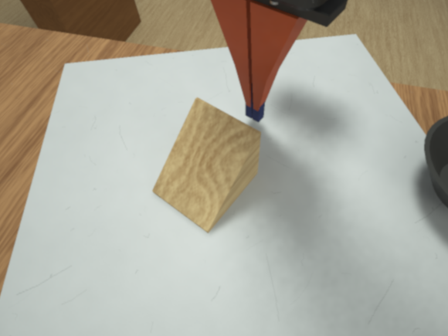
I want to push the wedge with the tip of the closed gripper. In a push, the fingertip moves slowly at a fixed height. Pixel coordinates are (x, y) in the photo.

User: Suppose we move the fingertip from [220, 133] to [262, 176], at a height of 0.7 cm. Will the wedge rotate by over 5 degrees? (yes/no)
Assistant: yes
